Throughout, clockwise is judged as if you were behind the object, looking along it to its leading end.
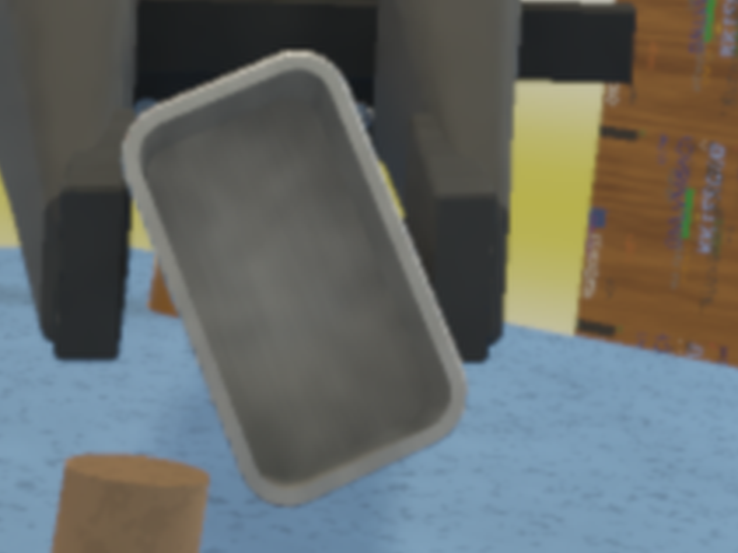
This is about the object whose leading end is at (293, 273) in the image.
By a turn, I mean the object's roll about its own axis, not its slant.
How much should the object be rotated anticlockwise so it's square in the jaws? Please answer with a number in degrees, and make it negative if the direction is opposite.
24.0
